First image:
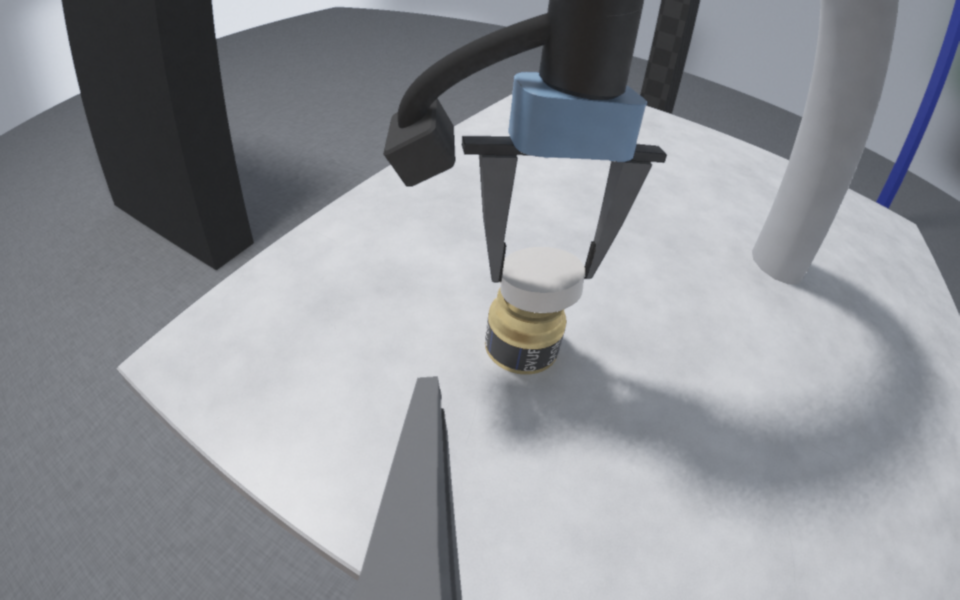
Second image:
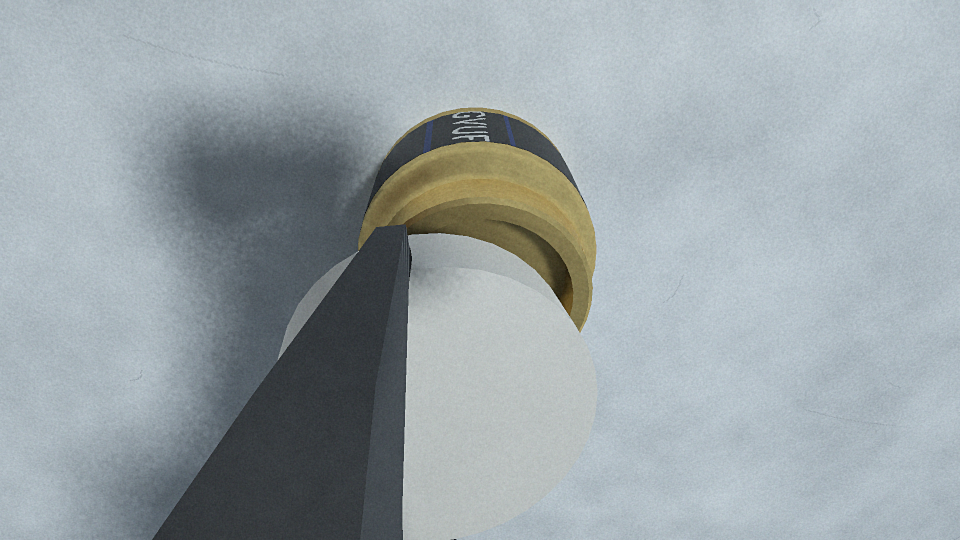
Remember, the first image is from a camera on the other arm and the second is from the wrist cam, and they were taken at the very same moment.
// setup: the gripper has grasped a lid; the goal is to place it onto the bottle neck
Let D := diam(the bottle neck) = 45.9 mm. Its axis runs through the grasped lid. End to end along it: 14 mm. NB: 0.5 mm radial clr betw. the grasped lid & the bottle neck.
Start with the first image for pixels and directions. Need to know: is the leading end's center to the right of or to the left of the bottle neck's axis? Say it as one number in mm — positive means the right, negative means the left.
+4.9

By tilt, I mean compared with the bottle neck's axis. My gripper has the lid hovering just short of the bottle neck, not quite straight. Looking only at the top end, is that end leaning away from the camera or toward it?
Away from the camera.

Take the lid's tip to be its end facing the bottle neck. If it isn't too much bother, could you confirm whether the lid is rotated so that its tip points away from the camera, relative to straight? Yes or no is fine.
No

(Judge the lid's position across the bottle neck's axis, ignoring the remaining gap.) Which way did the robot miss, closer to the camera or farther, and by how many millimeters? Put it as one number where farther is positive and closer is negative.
-8.5 mm

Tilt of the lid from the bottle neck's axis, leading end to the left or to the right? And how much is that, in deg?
9.0 deg right

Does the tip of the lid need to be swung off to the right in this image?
No.

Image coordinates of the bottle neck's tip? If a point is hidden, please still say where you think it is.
(531, 297)

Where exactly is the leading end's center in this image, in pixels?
(541, 287)

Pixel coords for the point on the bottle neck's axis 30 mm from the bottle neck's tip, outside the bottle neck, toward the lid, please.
(539, 262)

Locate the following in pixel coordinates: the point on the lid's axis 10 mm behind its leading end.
(542, 274)

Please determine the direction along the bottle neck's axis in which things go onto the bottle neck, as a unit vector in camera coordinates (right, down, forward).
[-0.08, 0.73, 0.68]

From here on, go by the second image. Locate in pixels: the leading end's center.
(431, 369)

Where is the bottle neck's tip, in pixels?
(480, 303)

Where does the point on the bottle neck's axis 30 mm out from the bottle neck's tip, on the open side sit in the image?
(488, 408)

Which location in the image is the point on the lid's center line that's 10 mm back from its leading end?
(436, 402)

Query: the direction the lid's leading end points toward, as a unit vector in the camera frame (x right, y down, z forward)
[-0.16, -0.39, 0.91]

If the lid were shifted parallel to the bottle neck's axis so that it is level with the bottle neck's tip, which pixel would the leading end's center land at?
(433, 313)

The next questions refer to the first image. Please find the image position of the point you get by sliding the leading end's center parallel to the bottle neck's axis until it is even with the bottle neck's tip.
(537, 307)
